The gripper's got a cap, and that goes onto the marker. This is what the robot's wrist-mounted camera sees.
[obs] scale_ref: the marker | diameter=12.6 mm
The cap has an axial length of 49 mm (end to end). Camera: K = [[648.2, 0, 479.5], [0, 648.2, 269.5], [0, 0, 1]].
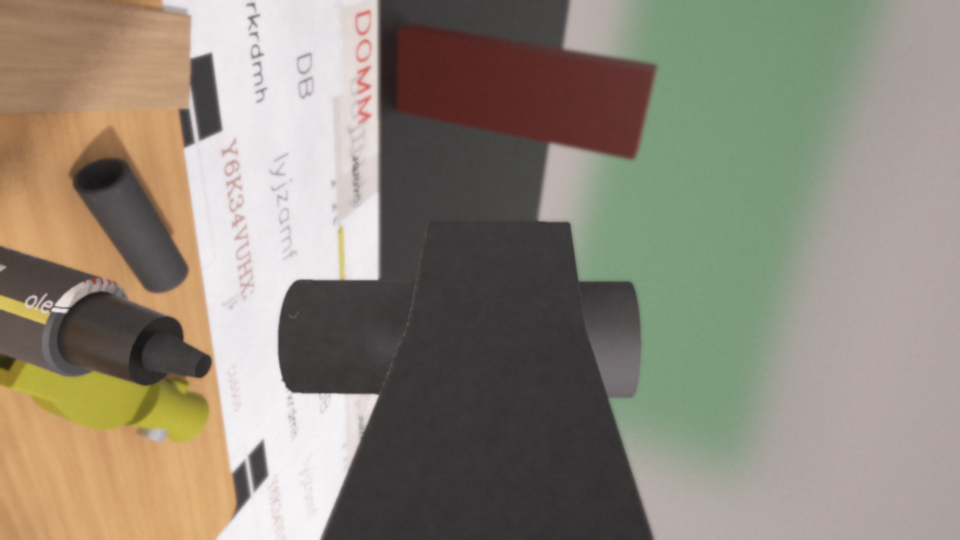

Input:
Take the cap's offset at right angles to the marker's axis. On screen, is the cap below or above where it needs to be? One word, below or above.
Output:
above

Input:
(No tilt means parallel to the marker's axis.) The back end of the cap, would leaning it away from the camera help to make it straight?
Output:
No

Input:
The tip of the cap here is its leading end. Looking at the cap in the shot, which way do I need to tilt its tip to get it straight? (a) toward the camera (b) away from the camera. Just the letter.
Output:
b

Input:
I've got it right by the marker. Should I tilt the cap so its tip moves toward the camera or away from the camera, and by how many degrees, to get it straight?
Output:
Tip away from the camera, 8°

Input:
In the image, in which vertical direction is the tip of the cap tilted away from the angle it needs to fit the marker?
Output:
Down

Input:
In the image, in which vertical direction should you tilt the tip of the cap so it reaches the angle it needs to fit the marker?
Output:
Up

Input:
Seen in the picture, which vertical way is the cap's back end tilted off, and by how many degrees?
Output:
Up, 17°
